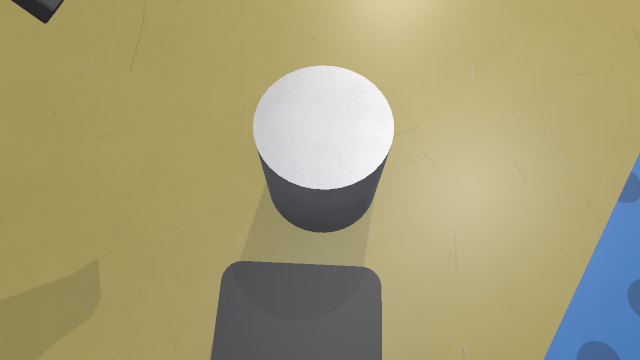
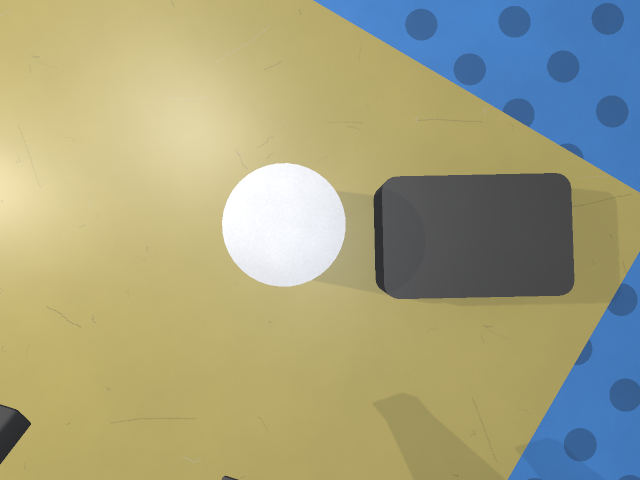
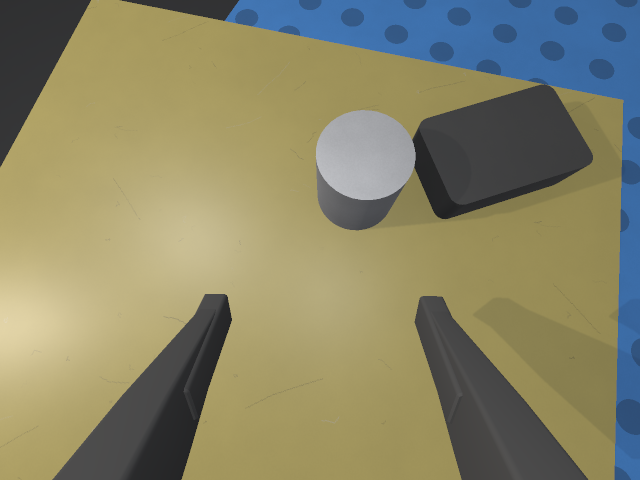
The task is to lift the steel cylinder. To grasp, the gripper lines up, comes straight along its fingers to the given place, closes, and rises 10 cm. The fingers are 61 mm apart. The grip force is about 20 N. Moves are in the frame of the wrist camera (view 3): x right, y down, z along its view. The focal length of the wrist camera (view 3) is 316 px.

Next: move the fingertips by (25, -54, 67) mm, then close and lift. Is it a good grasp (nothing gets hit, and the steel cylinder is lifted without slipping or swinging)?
Yes

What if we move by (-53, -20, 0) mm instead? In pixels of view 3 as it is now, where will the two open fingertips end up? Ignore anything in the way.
(70, 247) and (255, 249)

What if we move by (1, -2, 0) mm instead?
(234, 301) and (421, 303)
